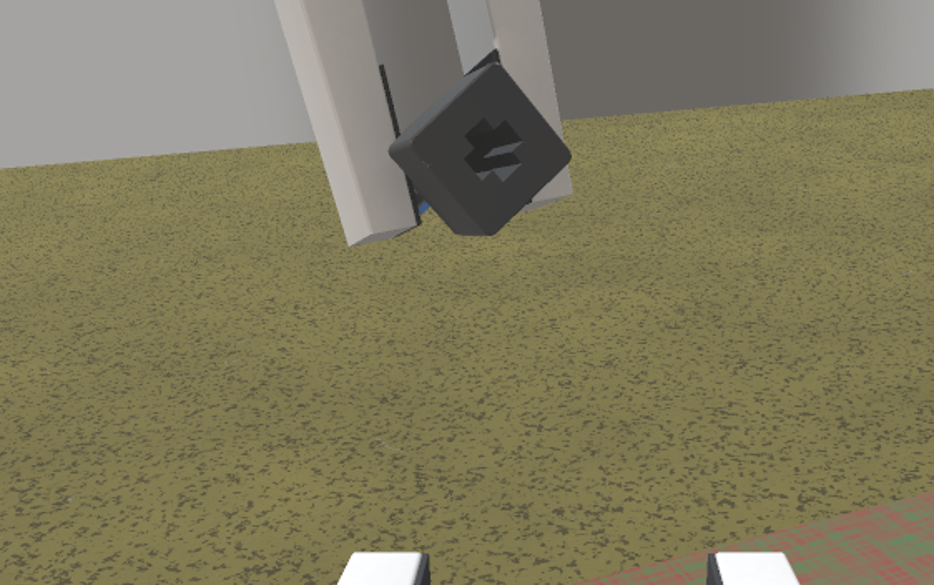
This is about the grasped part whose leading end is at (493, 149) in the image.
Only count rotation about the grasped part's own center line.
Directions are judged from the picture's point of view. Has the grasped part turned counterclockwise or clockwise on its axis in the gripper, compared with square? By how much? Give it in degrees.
31° counterclockwise
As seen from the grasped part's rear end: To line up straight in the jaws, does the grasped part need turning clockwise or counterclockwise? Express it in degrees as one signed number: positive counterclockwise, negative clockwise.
31
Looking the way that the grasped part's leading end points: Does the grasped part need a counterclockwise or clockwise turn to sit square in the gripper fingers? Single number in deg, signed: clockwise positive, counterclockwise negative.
-31
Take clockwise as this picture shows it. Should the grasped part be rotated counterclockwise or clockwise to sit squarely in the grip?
Clockwise
